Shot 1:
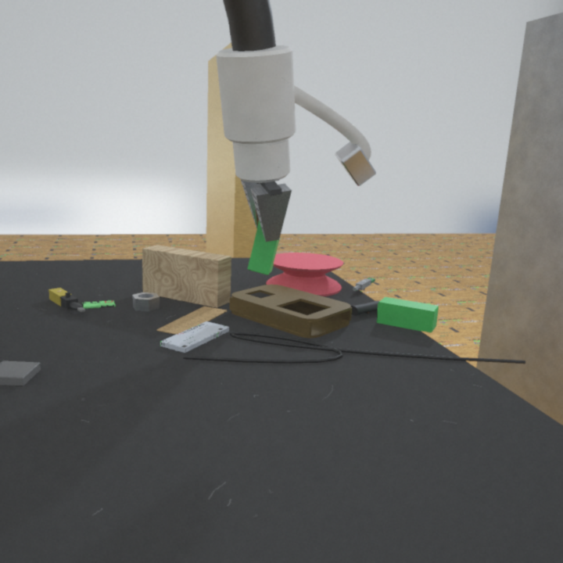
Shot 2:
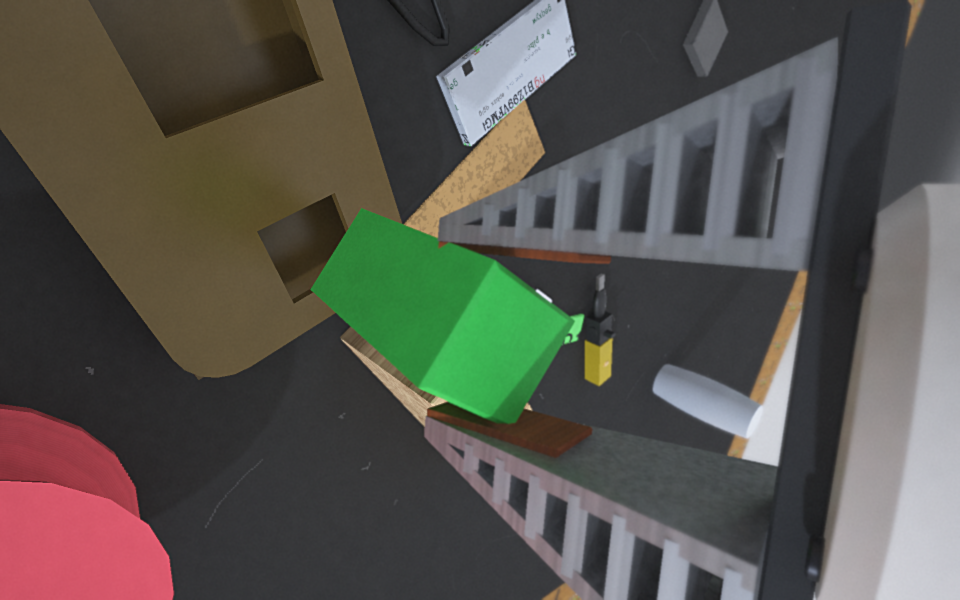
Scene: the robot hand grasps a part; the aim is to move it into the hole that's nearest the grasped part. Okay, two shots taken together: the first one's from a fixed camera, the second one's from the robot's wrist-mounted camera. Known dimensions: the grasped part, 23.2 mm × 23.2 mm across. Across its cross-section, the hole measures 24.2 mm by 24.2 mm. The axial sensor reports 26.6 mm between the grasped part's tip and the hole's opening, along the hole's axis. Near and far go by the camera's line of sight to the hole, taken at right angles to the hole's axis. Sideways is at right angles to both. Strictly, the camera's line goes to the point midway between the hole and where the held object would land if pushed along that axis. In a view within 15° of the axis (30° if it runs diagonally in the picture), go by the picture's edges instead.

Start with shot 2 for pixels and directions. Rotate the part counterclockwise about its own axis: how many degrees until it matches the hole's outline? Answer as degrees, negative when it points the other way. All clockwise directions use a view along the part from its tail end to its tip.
-33

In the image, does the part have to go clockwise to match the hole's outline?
Yes.

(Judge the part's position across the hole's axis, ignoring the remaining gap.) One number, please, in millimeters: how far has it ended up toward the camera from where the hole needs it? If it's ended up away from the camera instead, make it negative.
-1 mm

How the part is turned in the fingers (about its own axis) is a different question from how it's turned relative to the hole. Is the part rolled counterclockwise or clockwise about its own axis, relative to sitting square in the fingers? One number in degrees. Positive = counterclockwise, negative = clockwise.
-27

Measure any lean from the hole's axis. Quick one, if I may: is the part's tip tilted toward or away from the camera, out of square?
Away

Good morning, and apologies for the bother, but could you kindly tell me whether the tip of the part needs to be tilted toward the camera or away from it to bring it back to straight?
Toward
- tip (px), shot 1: [259, 270]
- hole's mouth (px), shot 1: [260, 293]
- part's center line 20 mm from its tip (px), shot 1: [263, 252]
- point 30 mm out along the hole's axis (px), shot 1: [261, 267]
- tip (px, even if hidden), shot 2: [372, 270]
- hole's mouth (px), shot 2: [314, 248]
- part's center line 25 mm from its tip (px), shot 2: [416, 297]
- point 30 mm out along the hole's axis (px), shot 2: [371, 279]
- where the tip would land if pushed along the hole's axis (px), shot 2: [322, 244]
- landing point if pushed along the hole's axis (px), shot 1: [258, 294]

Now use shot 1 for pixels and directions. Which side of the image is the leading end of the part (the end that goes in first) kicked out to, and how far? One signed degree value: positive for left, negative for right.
11°

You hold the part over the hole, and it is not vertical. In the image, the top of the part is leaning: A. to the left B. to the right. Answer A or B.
B
